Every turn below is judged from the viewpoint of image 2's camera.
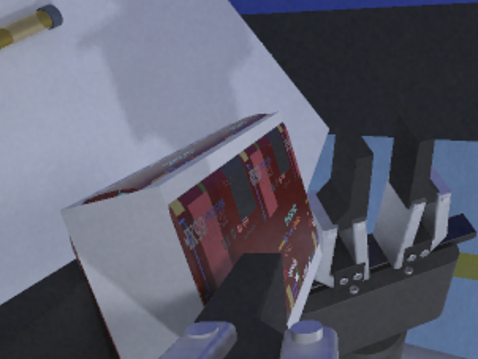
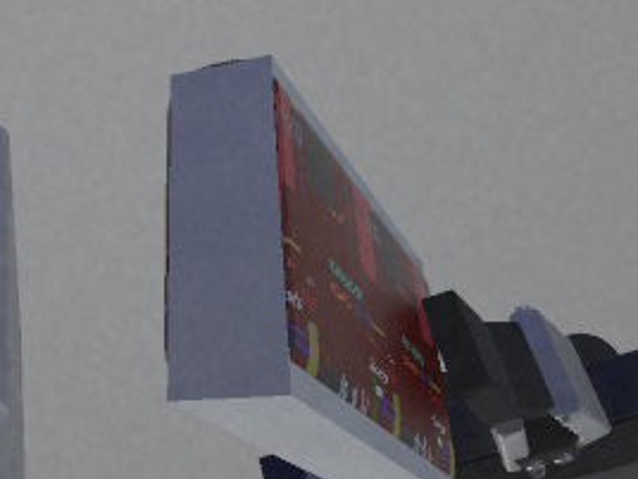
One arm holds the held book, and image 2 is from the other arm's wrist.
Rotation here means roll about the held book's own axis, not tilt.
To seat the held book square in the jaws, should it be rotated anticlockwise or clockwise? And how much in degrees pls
Anticlockwise, 13 deg
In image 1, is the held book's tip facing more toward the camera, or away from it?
Away
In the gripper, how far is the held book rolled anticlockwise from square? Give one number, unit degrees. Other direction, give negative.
-13
